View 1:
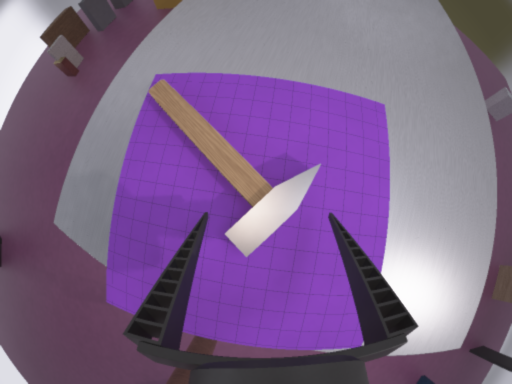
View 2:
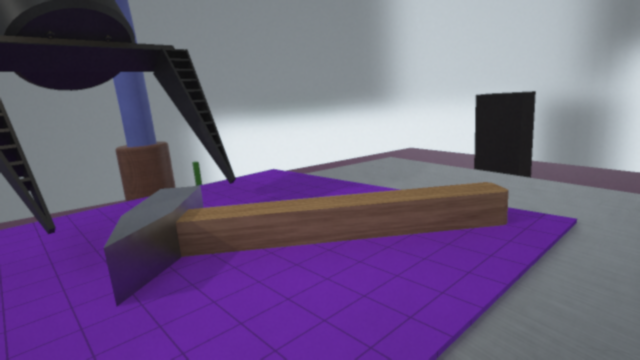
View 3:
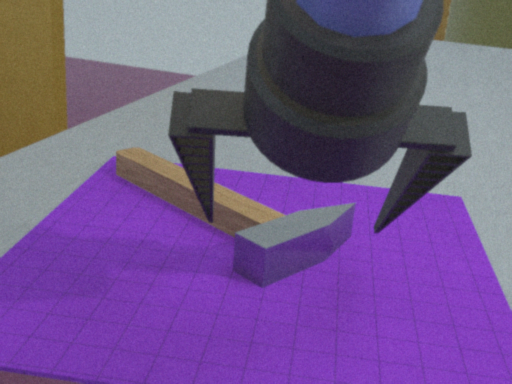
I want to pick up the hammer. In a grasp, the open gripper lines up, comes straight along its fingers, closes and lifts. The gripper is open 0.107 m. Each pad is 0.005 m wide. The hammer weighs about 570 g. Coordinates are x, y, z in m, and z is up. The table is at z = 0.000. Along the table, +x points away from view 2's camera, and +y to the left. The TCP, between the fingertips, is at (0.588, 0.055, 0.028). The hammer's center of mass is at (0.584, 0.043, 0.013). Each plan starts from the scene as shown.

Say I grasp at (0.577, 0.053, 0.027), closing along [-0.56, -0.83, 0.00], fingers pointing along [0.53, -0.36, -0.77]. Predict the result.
It slips out of the fingers as they lift.

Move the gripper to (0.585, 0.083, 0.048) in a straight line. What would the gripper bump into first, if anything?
Nothing

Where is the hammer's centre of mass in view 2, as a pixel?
(182, 225)

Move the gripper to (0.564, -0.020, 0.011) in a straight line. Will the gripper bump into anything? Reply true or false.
true
